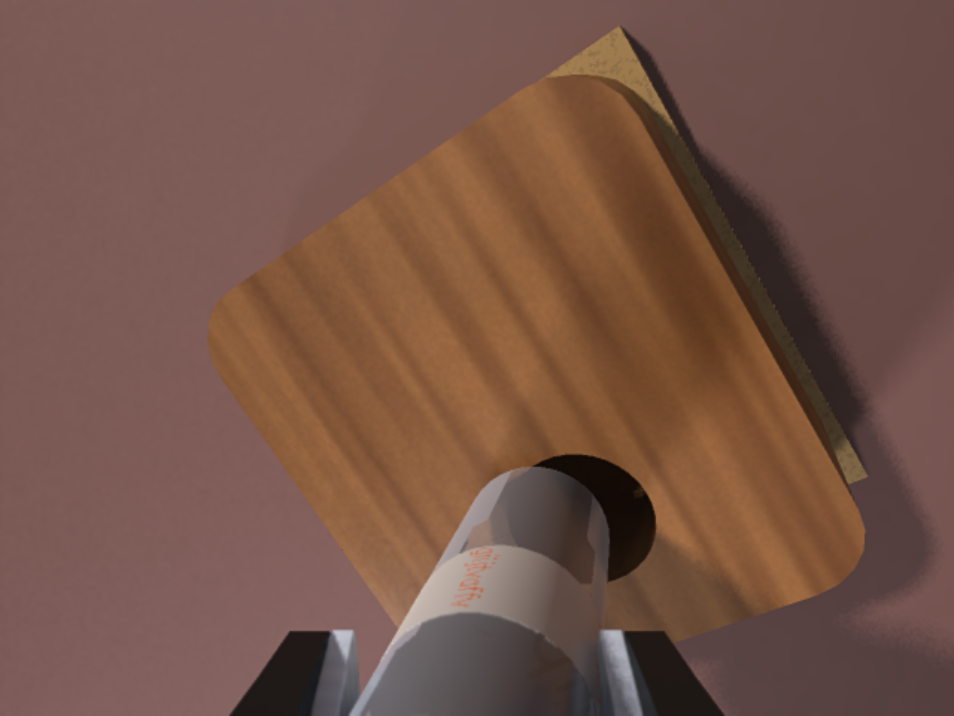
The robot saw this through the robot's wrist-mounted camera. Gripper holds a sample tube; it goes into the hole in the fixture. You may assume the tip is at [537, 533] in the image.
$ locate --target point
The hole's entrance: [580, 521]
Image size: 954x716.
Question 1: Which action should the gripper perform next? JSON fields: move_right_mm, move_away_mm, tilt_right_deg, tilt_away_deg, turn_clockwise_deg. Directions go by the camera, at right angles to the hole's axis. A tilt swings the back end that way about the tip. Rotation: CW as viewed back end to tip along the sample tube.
{"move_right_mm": 5.5, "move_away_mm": -2.3, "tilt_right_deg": -1, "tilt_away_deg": 11, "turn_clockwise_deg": 0}
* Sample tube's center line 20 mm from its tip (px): [518, 595]
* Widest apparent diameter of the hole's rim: 151 px
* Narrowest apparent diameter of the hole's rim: 127 px
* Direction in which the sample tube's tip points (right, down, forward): [0.19, -0.15, 0.97]
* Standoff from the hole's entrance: 2.9 mm
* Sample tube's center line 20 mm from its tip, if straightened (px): [510, 621]
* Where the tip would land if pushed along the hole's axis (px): [540, 522]
